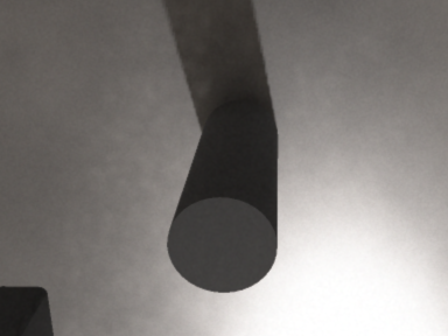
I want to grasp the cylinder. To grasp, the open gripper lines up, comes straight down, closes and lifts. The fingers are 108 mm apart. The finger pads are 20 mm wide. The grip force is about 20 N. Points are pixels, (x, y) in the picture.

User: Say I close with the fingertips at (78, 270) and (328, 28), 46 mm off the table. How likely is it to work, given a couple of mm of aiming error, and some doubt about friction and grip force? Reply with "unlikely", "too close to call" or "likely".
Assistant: too close to call
